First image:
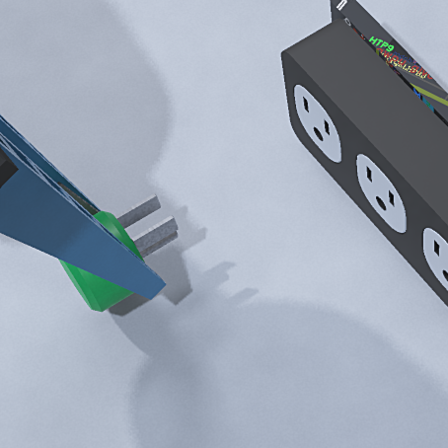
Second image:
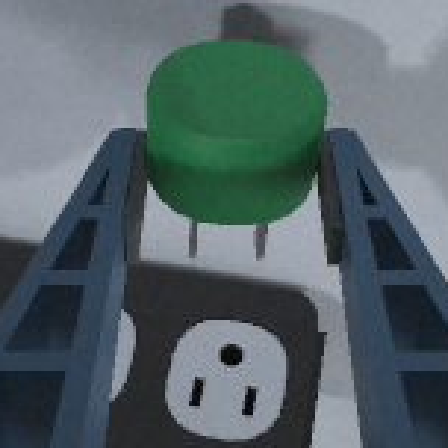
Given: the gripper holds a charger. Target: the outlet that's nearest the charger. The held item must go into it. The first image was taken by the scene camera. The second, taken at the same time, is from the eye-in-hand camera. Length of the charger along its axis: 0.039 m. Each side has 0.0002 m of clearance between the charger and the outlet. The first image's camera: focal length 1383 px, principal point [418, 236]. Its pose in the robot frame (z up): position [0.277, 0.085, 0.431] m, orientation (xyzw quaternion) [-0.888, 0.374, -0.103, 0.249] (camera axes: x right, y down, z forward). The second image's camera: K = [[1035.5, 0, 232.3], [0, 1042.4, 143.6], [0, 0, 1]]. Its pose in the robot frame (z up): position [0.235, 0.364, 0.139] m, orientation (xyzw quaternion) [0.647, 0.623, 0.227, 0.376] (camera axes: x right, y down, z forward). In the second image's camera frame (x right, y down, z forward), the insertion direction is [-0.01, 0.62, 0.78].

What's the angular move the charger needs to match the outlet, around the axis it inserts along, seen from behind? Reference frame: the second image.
10 degrees clockwise

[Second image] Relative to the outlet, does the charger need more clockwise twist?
Yes.

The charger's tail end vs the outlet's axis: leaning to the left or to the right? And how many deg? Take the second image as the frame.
Right, 2°

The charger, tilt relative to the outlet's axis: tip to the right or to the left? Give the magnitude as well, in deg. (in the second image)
Left, 2°

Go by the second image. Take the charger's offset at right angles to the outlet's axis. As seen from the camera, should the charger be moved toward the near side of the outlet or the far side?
near

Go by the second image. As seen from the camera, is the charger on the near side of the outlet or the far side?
far

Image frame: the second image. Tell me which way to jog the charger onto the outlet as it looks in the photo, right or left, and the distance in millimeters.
Right, 0.8 millimeters

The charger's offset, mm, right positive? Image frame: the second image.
-0.8 mm

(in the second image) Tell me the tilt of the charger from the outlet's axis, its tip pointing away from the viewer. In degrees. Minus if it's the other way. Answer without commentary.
-1
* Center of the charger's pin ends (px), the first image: [170, 220]
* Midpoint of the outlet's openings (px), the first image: [317, 124]
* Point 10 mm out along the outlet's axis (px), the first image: [294, 138]
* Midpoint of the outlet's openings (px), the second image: [227, 377]
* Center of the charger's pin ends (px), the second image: [226, 223]
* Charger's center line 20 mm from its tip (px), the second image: [232, 158]
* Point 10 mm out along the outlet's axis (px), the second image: [227, 357]
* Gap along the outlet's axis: 62.8 mm
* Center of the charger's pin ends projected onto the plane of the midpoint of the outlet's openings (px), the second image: [223, 370]
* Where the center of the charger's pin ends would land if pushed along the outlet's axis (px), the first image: [319, 129]

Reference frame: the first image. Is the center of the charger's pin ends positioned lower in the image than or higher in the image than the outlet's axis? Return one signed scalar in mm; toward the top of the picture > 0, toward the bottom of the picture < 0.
-1.7

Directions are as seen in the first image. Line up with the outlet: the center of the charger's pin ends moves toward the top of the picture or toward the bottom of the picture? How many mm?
Up, 1.7 mm

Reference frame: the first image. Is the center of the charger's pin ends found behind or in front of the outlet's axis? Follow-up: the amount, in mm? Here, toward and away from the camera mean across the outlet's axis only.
Behind, 0.7 mm
